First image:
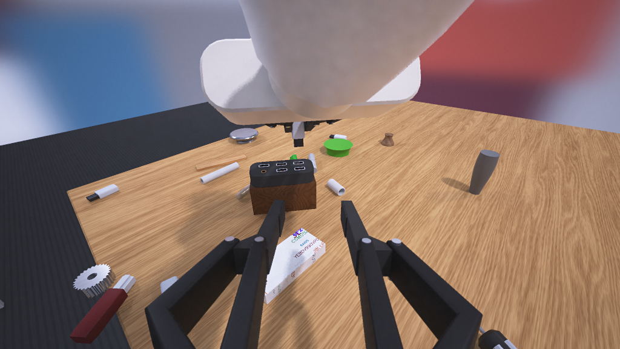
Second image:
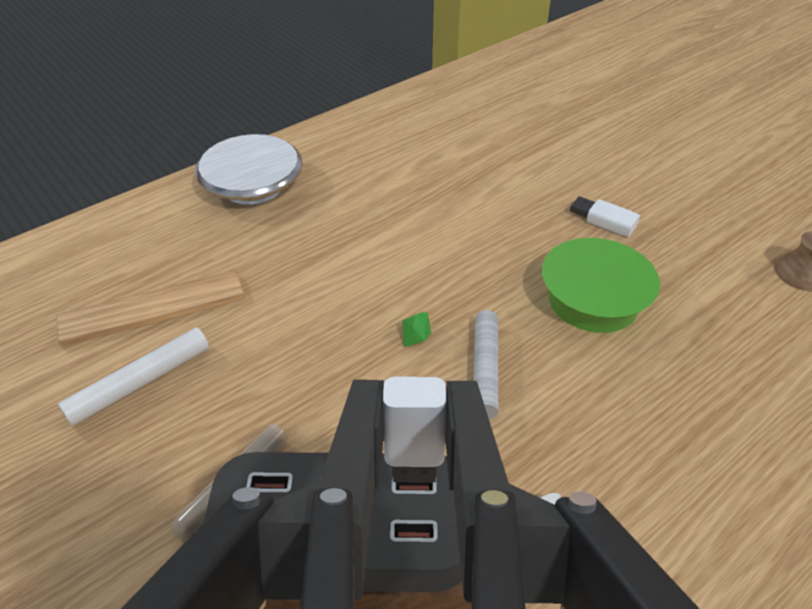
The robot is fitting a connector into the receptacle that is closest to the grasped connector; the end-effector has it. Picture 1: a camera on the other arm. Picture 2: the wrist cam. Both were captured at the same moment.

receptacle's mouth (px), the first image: (299, 168)
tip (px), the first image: (298, 146)
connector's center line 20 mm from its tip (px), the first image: (298, 131)
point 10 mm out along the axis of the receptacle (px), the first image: (299, 161)
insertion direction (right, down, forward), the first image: [0.01, 0.86, 0.51]
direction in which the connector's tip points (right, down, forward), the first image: [0.02, 0.86, 0.51]
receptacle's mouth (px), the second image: (413, 530)
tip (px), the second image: (414, 475)
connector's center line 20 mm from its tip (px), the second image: (414, 434)
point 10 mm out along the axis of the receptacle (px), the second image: (414, 515)
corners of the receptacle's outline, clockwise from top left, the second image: (394, 523), (433, 523), (433, 538), (393, 537)
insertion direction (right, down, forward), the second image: [0.00, 0.70, 0.71]
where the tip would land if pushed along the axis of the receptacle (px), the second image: (413, 530)
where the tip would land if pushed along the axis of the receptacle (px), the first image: (299, 168)
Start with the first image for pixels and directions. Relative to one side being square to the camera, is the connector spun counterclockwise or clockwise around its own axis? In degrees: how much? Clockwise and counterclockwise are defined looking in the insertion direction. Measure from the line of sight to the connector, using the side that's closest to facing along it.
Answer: Unclear from this view: somewhere between 8° clockwise and 41° counterclockwise. A closer look or another angle would help.
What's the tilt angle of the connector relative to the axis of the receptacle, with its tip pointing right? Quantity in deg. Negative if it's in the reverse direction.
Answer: 0
